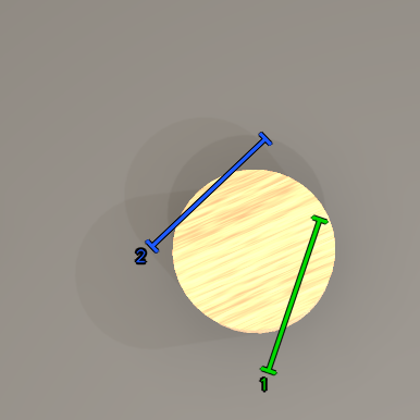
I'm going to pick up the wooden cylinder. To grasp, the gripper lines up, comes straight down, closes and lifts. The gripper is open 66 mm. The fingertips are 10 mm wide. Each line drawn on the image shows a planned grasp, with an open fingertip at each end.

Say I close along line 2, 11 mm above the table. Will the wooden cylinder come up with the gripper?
No
